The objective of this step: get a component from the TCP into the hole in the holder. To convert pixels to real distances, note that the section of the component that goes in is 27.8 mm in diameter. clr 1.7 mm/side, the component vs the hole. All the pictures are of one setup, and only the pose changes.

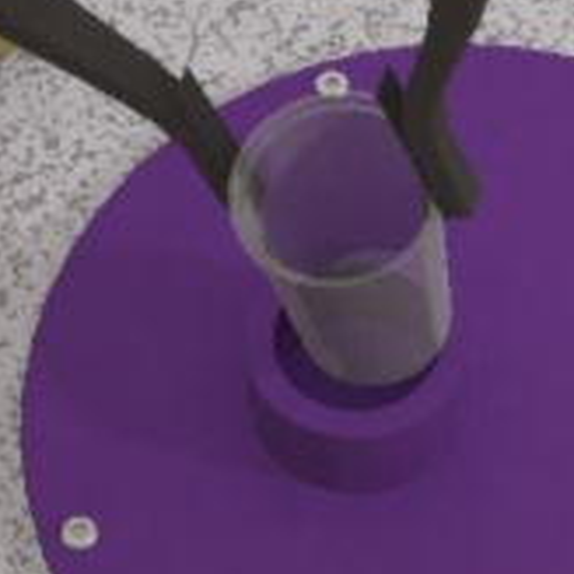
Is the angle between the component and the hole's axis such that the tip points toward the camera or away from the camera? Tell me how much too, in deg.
away, 5 deg
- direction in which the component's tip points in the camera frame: [0.14, 0.33, 0.93]

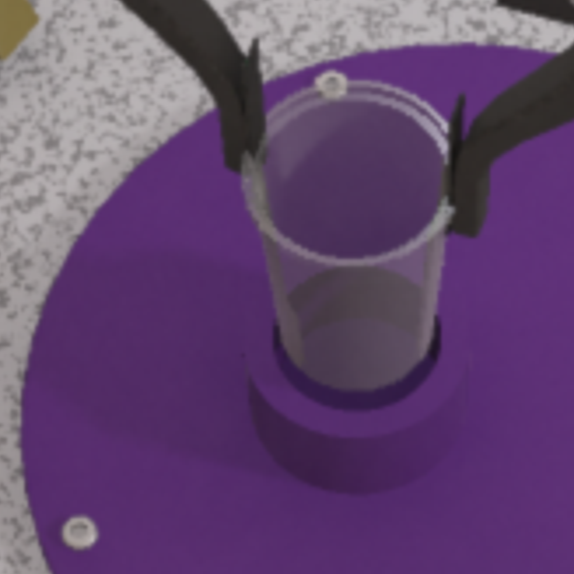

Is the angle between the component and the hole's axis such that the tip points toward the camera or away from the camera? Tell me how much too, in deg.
0 deg
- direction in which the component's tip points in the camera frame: [0.02, 0.42, 0.91]

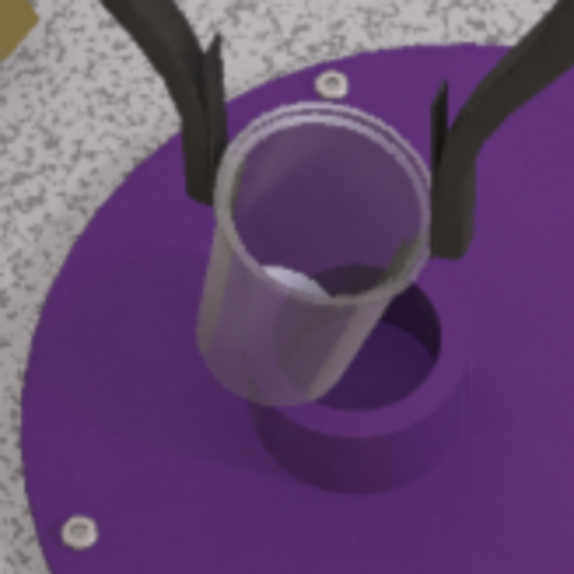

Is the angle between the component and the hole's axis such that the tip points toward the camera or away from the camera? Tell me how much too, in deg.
away, 5 deg
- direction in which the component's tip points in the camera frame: [-0.21, 0.34, 0.92]

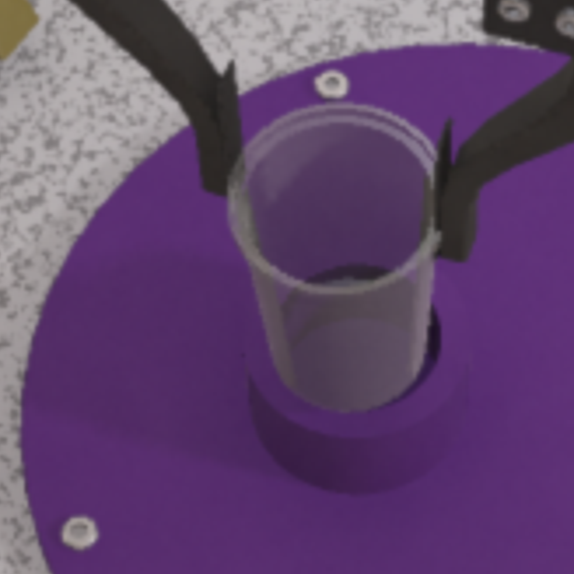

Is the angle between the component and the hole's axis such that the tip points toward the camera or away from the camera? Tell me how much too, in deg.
away, 1 deg
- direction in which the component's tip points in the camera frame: [0.03, 0.40, 0.91]

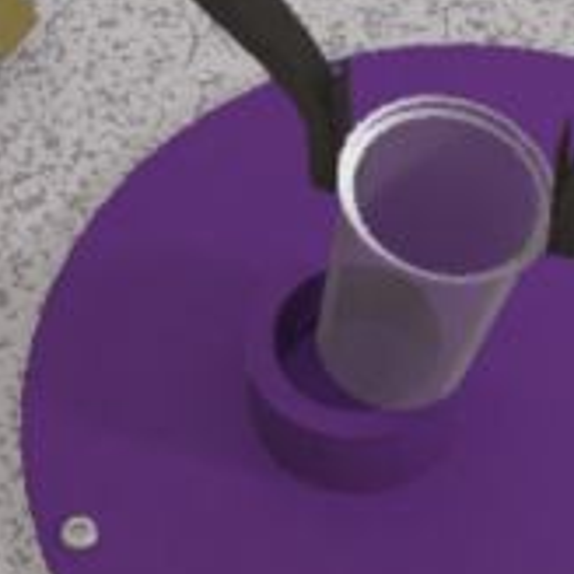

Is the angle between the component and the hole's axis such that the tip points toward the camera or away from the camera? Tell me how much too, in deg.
toward, 1 deg
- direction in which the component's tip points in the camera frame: [-0.17, 0.43, 0.88]
